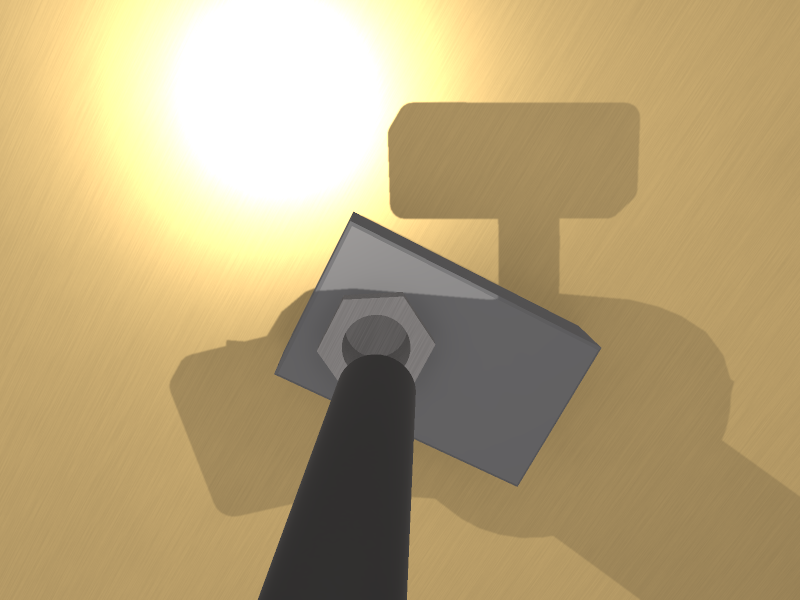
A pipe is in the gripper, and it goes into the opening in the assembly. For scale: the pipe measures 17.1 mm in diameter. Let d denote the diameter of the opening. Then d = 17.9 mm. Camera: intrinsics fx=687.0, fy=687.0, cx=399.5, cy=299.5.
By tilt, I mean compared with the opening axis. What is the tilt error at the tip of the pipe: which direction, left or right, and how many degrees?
Right, 4°
